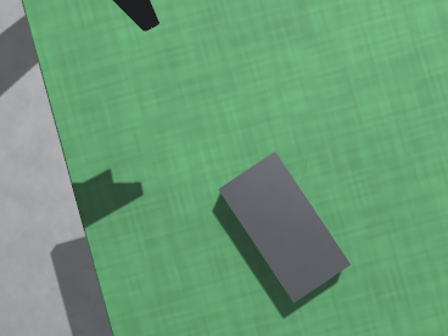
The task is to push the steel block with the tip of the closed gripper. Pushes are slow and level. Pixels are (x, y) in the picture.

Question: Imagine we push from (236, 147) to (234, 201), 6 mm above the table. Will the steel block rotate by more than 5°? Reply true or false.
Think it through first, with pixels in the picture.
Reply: In the picture, it goes mostly down.
The center of mass is at (284, 224).
The push's line passes left of the center of mass.
Pushing down, left of the center of mass, turns it counterclockwise.
Answer: true
